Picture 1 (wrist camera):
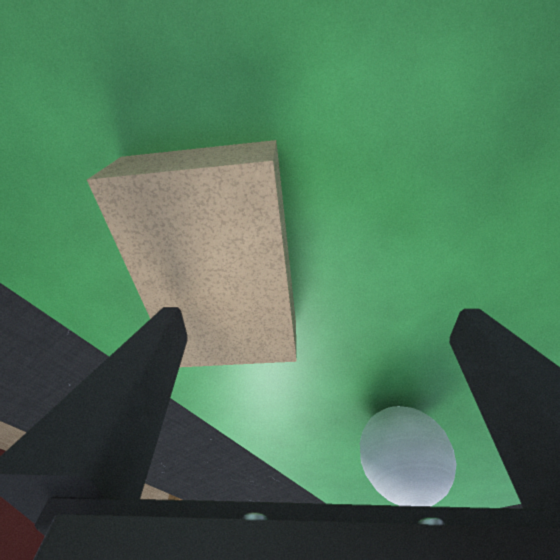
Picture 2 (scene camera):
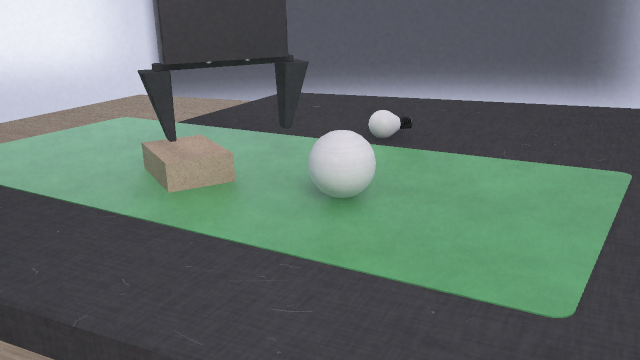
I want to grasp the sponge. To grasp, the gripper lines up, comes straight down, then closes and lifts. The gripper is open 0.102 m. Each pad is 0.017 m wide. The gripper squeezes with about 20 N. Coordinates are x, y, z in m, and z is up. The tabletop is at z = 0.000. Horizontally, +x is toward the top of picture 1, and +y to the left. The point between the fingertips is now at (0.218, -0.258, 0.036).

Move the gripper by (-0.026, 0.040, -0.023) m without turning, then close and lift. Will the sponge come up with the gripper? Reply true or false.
true

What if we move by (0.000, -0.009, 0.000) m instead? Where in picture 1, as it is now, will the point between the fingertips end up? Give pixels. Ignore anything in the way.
(342, 324)

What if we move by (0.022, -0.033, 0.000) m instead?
(420, 279)

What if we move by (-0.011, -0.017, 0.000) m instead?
(359, 345)

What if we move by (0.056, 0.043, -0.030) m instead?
(200, 149)
